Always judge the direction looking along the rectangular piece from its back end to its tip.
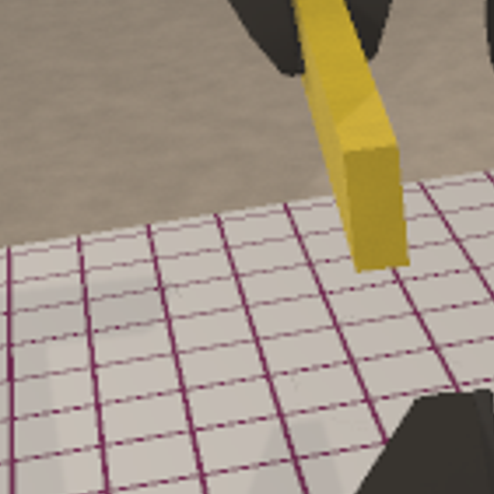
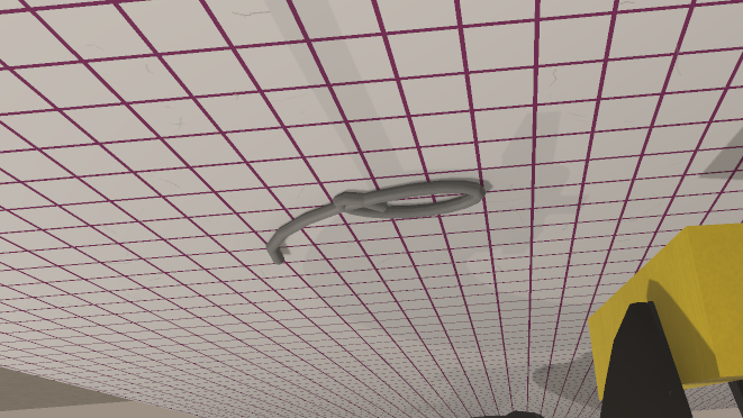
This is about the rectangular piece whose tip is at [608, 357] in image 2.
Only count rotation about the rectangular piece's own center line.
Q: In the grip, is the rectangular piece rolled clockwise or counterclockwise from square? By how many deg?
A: counterclockwise, 4 degrees
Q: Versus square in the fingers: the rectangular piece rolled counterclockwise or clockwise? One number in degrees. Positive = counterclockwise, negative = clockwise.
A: 4
